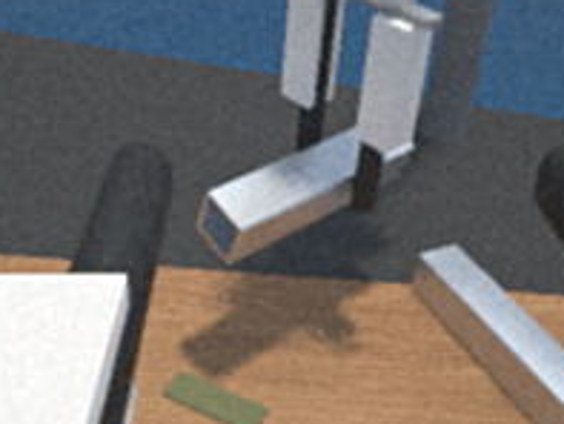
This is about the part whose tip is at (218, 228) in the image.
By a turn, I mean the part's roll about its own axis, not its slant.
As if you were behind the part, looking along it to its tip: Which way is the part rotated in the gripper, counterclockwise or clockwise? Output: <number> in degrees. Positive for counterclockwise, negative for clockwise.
17
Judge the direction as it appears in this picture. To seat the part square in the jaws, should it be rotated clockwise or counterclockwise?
counterclockwise
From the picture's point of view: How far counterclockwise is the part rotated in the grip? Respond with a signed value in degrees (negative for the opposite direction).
-17
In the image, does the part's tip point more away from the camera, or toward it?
toward
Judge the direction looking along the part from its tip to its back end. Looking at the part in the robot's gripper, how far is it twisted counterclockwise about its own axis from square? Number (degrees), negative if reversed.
-17
